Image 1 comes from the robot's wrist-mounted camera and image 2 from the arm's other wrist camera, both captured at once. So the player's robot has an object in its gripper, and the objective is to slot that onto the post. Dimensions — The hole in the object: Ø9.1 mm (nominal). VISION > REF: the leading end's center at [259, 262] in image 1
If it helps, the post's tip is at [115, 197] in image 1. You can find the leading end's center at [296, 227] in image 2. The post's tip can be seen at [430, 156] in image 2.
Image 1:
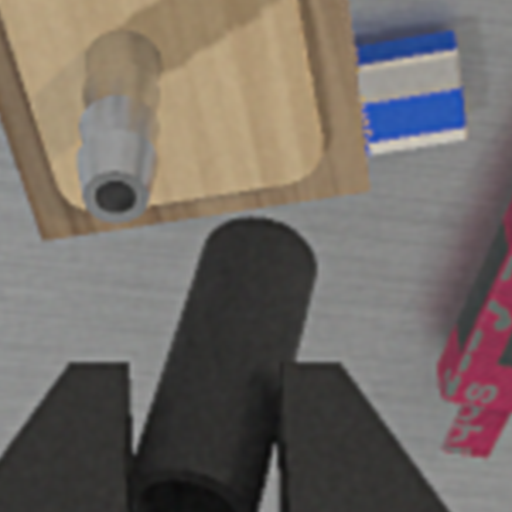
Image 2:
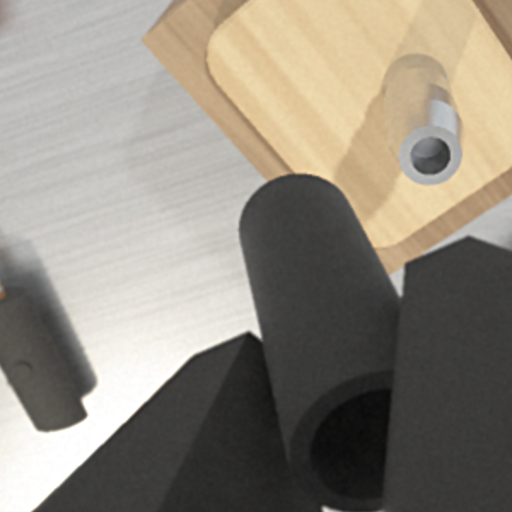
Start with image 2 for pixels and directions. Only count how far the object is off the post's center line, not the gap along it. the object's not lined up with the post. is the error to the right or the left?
to the left

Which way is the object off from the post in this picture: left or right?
left

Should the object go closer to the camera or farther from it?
Closer

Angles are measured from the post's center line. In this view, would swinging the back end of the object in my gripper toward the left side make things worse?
No

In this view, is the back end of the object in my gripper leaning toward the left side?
No
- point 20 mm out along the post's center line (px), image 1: [108, 332]
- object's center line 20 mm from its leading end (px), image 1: [221, 395]
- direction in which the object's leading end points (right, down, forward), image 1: [0.20, -0.66, 0.73]
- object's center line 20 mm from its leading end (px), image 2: [333, 326]
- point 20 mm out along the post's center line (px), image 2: [449, 244]
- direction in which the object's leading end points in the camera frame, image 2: [-0.23, -0.48, 0.85]
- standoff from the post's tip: 8 mm
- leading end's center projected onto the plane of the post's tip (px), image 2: [300, 195]
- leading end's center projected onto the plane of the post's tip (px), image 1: [257, 213]

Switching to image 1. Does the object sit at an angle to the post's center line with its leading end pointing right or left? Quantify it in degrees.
11.6 degrees right
